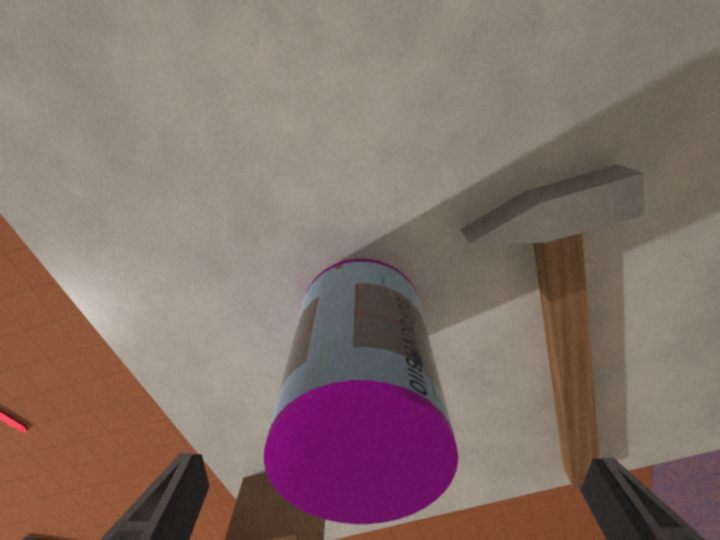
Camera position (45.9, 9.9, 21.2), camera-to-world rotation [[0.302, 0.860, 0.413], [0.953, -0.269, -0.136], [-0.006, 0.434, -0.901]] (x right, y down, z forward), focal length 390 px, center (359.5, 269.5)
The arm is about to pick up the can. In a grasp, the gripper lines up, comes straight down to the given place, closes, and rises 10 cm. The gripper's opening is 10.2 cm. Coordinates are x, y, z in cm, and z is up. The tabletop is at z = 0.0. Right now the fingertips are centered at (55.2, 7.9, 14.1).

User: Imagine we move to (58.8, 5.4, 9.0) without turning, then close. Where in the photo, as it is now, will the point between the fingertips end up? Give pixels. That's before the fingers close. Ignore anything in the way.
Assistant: (353, 431)

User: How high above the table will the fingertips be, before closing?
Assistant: 9.0 cm

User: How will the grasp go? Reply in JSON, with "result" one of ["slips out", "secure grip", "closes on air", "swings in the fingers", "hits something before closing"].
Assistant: {"result": "secure grip"}

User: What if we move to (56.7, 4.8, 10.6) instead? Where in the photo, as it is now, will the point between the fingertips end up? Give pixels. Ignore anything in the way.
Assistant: (319, 432)

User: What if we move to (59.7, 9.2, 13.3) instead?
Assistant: (467, 532)

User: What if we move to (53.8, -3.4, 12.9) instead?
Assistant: (40, 480)
